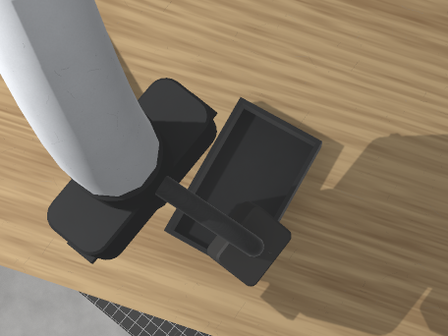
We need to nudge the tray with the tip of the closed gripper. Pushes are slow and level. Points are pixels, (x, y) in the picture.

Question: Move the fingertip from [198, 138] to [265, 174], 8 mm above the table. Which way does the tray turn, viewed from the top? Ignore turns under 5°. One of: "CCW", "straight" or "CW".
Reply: CW
